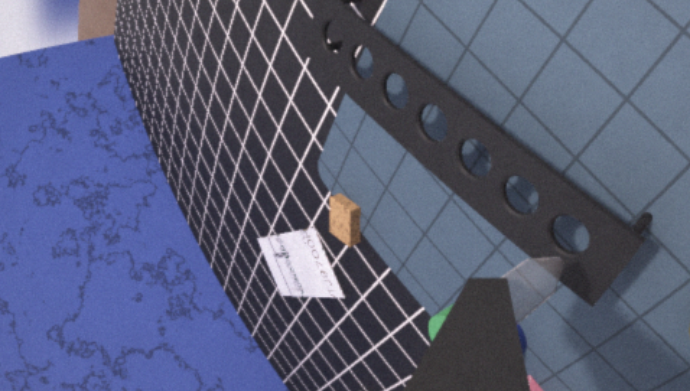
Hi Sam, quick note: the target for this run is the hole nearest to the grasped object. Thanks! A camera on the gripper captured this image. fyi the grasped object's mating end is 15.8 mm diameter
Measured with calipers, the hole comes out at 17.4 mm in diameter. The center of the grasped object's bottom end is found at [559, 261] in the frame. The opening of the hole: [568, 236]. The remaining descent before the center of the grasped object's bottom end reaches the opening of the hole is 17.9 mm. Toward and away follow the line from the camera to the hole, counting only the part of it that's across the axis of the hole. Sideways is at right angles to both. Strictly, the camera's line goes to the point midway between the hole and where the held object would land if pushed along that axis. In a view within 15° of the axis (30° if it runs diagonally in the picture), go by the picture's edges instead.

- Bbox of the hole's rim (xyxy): [549, 216, 587, 255]
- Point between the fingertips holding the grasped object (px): [490, 310]
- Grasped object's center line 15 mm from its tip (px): [536, 279]
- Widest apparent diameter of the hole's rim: 43 px
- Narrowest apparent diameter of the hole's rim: 34 px
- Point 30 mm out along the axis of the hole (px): [528, 270]
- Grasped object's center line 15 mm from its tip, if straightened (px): [538, 280]
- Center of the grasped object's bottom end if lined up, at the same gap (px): [546, 256]
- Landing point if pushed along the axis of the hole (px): [580, 241]
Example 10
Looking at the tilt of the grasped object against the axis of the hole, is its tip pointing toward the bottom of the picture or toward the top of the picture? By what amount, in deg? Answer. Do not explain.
3° down
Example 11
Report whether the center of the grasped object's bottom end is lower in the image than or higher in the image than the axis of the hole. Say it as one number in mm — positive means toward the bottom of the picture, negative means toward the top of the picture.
5
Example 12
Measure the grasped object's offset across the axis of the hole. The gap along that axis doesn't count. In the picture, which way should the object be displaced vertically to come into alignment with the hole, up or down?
Up
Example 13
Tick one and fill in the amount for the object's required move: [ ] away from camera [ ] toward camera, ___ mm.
Away from camera, 3 mm
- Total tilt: 4°
